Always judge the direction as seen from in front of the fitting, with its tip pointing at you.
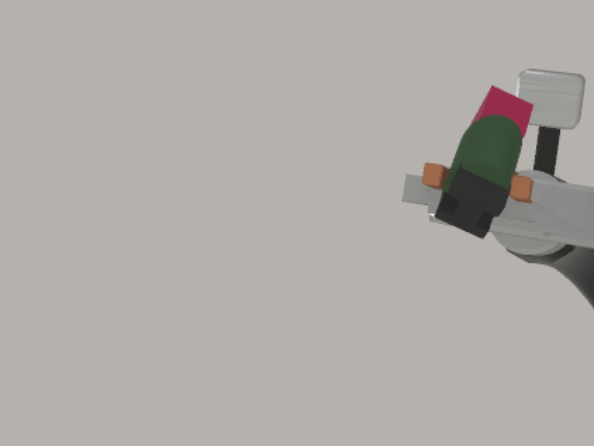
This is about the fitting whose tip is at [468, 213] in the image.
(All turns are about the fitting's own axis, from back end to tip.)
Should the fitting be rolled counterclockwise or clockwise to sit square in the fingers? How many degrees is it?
24° counterclockwise

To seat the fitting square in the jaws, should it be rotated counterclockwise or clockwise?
counterclockwise
